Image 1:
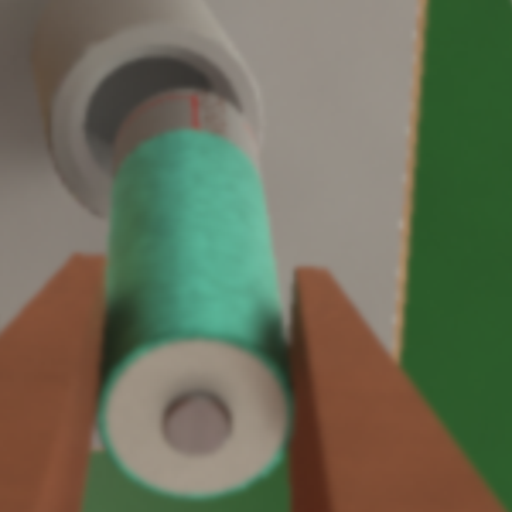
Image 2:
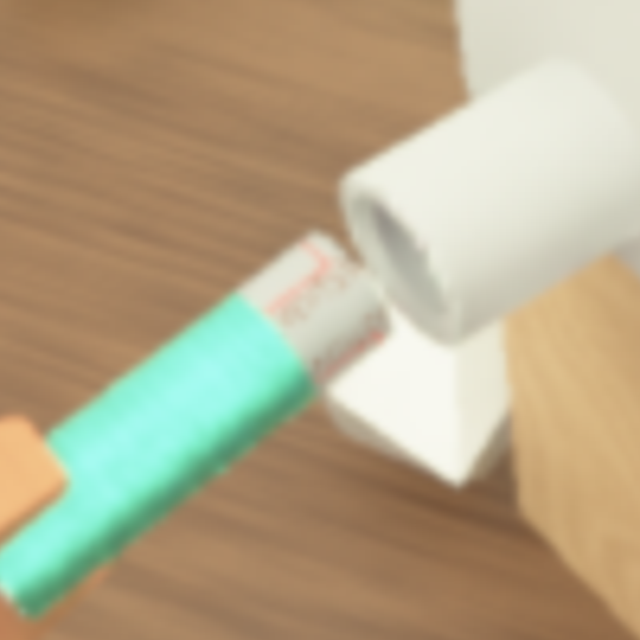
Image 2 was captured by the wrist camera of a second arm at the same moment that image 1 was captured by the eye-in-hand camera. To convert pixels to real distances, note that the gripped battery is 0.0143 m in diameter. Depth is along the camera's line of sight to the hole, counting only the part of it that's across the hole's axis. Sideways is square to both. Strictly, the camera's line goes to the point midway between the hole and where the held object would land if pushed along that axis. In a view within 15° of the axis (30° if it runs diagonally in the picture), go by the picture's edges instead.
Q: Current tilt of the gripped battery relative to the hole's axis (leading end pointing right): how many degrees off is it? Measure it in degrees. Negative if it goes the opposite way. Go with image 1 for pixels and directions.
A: +8

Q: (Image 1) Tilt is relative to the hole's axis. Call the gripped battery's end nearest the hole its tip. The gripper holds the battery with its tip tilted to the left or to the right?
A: The tip is tilted to the right.

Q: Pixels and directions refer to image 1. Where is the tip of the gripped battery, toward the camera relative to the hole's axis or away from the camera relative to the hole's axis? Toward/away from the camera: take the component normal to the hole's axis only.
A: Away

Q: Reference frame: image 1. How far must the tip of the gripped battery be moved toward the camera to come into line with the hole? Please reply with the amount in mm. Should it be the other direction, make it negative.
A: +1.5

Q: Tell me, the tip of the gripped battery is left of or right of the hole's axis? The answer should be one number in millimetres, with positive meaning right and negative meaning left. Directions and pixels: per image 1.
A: +1.6
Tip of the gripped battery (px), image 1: (185, 155)
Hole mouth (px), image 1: (157, 130)
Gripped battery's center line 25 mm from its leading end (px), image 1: (190, 265)
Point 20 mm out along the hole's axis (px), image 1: (185, 198)
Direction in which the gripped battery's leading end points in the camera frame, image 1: [-0.05, -0.48, 0.87]
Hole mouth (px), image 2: (399, 264)
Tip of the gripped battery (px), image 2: (355, 283)
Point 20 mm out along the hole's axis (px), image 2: (249, 354)
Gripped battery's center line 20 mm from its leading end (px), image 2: (212, 394)
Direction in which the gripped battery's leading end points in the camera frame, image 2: [0.72, -0.62, 0.30]
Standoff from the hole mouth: 6.2 mm
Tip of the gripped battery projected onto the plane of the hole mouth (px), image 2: (401, 256)
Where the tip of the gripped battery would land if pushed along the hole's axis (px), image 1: (176, 136)
